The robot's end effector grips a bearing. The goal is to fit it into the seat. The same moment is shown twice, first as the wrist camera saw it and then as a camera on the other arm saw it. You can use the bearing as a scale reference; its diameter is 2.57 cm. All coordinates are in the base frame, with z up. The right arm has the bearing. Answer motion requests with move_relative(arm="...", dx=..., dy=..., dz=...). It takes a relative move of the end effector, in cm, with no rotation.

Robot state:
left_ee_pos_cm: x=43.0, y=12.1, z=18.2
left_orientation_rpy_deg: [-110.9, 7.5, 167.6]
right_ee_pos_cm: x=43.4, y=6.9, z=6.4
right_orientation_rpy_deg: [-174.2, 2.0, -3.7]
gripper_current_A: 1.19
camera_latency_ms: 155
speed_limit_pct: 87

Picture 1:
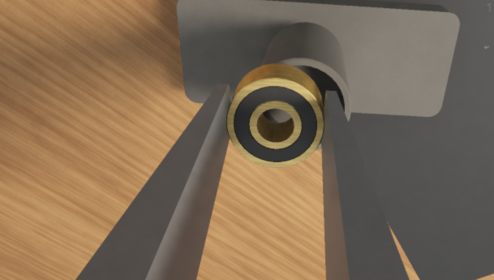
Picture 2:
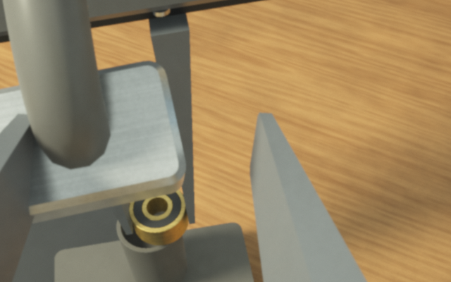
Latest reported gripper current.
1.19 A
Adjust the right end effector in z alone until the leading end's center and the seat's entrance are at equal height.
move_relative(arm="right", dx=0.0, dy=0.0, dz=-0.2)
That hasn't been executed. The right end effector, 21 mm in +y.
move_relative(arm="right", dx=0.0, dy=2.1, dz=0.0)
